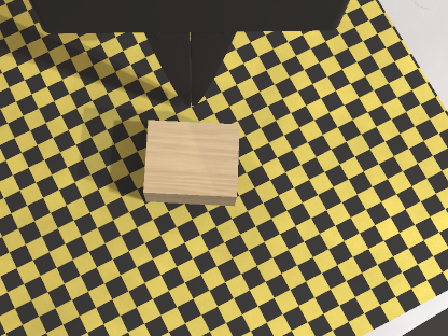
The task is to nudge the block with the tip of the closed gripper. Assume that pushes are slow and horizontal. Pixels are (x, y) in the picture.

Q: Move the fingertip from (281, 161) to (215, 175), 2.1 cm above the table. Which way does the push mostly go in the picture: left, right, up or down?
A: left

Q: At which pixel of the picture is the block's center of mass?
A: (192, 163)

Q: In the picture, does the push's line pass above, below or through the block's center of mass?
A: Below it

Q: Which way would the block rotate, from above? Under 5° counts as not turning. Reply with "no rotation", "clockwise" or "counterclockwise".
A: clockwise
